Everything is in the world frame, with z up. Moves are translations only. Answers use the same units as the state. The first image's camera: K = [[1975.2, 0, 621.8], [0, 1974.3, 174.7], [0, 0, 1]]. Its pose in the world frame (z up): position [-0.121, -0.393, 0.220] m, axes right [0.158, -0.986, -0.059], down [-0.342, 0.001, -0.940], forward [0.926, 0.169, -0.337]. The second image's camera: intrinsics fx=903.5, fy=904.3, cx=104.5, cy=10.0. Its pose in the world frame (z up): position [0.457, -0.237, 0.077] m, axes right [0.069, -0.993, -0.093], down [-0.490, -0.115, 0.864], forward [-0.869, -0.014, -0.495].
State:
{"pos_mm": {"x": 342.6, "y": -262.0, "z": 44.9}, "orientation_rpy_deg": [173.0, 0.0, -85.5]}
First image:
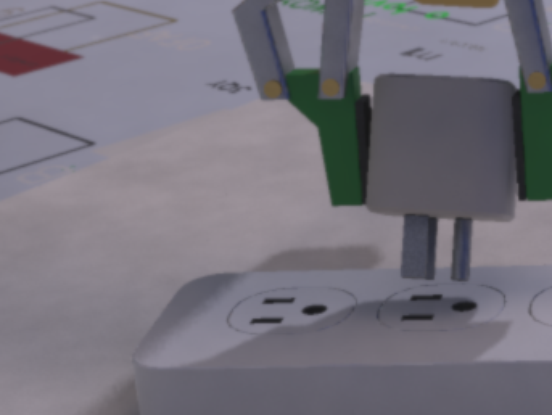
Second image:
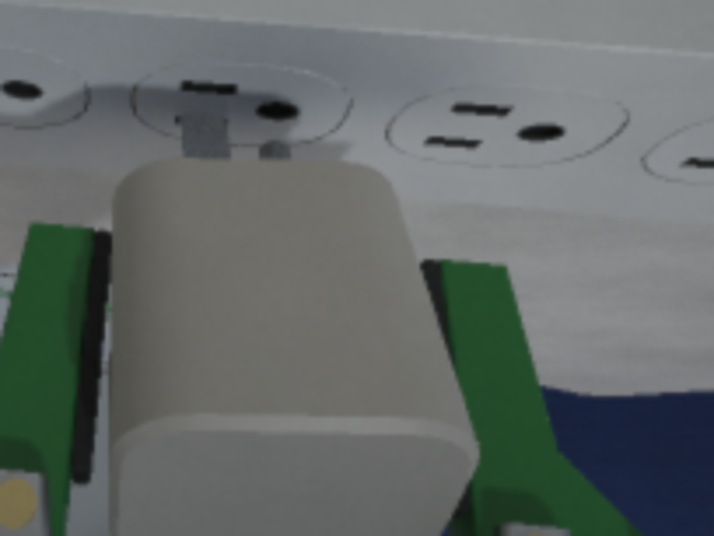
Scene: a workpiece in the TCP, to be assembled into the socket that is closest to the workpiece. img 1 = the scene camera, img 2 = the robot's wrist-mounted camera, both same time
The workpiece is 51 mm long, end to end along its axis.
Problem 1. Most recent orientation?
[173.0, 0.0, -85.5]

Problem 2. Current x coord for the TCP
342.6 mm
